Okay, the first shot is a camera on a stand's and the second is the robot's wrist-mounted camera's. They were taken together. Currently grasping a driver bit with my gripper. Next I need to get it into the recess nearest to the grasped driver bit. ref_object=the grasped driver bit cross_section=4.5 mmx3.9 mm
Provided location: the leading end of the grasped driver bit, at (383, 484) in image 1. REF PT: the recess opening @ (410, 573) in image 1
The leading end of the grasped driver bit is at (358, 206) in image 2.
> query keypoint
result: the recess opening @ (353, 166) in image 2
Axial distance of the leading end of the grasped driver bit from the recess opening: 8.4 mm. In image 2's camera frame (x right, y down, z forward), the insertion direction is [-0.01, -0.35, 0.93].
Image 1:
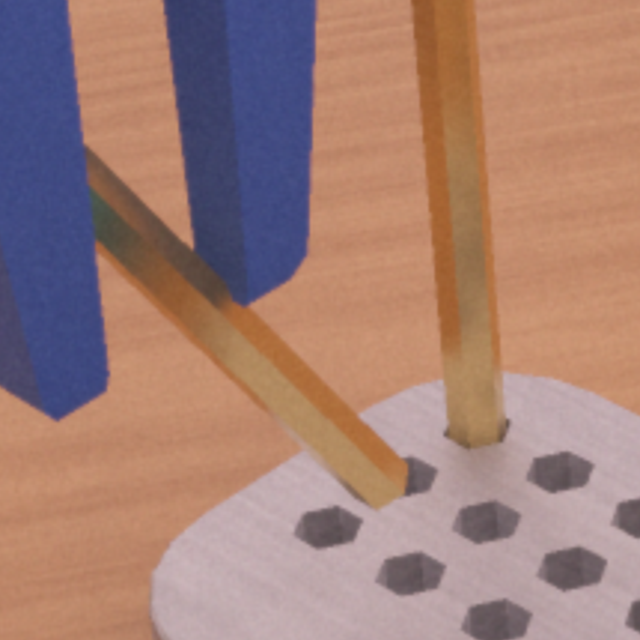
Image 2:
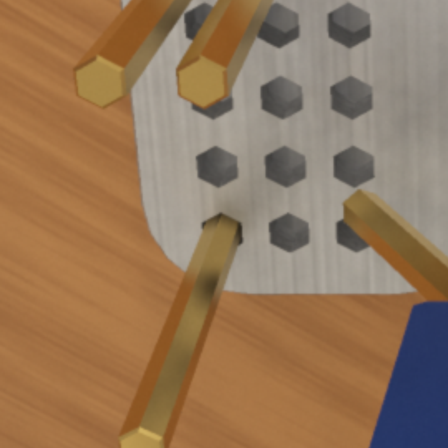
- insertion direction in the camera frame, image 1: [0.05, 0.79, 0.62]
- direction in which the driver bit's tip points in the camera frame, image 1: [0.42, 0.43, 0.80]
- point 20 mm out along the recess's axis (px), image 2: (338, 253)
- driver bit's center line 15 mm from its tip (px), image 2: (427, 269)
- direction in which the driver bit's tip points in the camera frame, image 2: [-0.53, -0.33, 0.78]
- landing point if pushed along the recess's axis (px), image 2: (363, 172)
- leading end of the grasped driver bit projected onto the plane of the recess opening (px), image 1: (393, 577)
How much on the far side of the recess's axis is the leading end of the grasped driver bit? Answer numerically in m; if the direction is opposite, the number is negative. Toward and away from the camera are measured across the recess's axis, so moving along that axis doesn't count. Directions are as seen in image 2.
0.000
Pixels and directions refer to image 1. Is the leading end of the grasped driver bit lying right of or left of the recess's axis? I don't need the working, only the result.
left
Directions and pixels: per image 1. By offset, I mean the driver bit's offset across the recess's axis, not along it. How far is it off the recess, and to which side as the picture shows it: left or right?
1 mm to the left
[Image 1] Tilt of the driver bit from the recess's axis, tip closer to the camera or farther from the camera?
farther
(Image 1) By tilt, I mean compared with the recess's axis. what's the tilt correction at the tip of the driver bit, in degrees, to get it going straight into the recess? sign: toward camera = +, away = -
+21.0°
